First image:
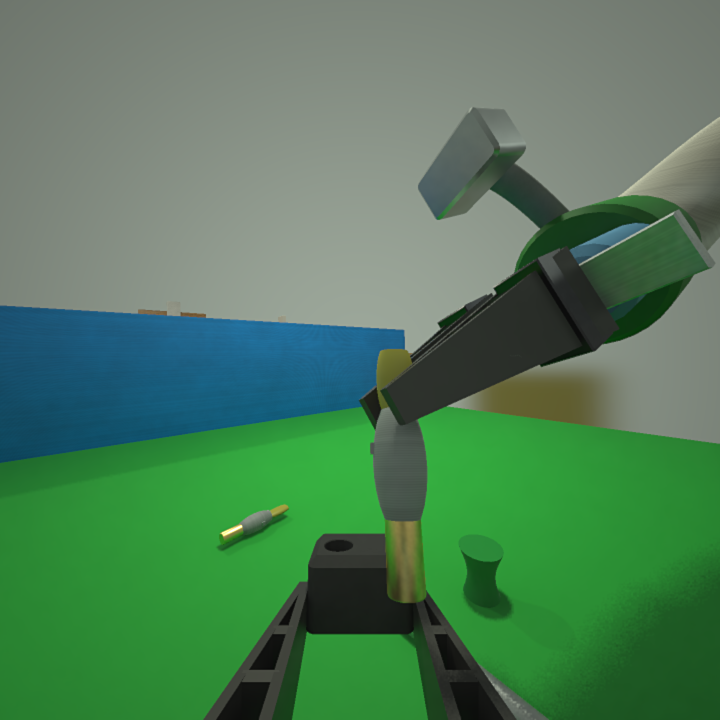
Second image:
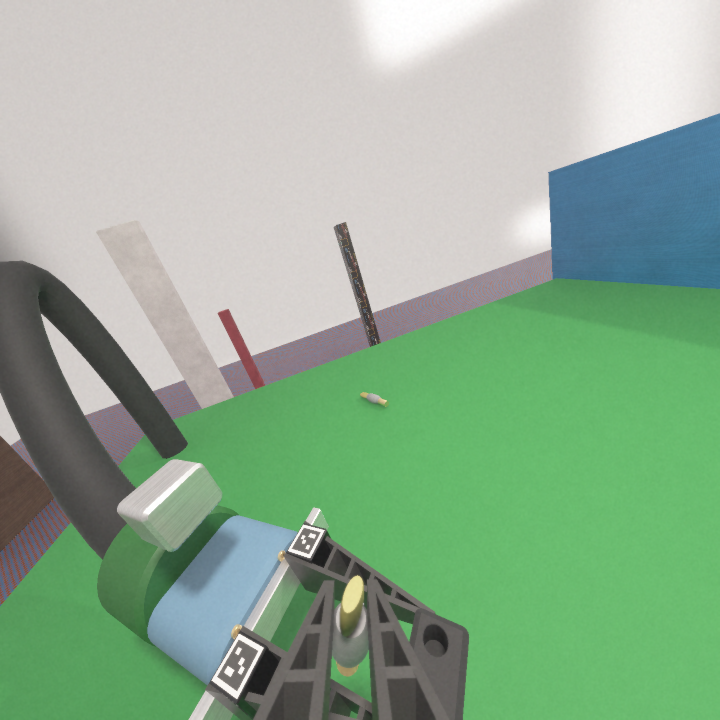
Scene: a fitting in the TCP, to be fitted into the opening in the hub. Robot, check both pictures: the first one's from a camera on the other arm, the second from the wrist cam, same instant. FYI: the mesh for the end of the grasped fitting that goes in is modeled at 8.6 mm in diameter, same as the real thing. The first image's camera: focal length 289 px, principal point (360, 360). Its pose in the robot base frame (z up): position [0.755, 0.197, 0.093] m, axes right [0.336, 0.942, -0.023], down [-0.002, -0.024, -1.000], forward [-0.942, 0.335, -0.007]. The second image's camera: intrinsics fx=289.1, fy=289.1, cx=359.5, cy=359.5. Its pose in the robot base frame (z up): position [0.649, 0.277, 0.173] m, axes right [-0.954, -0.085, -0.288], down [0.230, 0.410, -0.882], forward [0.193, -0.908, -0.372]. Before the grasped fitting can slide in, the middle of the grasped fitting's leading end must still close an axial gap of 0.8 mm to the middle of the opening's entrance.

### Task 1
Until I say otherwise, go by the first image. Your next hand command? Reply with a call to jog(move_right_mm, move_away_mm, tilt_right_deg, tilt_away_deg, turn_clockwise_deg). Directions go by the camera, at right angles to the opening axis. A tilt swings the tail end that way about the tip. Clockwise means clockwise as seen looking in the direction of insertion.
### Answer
jog(-17.5, 27.7, 1, -10, 0)
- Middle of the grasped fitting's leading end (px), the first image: (406, 595)
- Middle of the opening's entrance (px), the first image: (338, 544)
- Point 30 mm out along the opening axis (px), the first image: (340, 446)
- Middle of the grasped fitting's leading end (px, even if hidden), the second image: (347, 659)
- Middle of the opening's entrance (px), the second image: (435, 639)
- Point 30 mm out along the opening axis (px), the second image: (436, 601)
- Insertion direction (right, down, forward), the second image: [0.11, 0.87, 0.48]
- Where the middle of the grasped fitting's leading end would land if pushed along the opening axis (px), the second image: (348, 660)
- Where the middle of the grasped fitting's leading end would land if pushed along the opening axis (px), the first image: (406, 599)

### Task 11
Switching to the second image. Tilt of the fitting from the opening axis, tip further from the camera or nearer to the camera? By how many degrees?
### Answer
5 degrees further

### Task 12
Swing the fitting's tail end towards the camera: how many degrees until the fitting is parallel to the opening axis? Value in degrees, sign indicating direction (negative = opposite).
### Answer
-5
